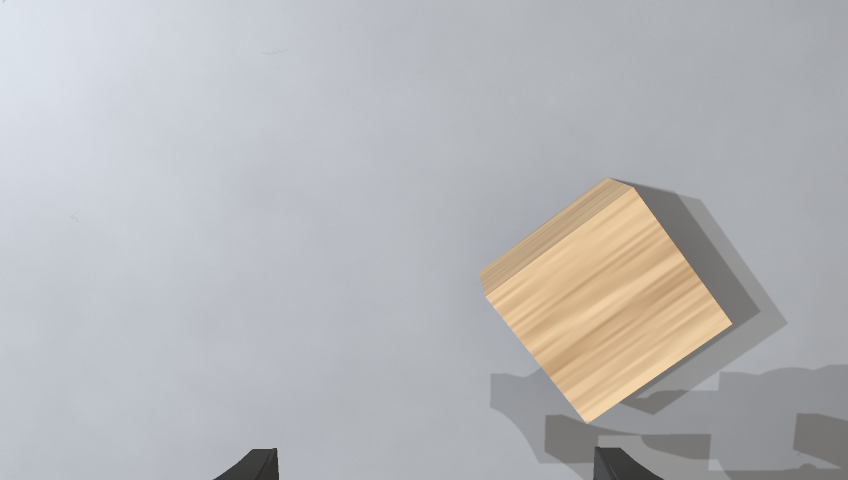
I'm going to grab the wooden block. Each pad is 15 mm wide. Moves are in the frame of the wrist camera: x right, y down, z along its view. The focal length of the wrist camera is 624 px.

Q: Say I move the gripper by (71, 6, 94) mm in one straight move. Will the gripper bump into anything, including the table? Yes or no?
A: No

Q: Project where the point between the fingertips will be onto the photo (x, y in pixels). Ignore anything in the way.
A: (598, 404)

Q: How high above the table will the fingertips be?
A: 5 mm
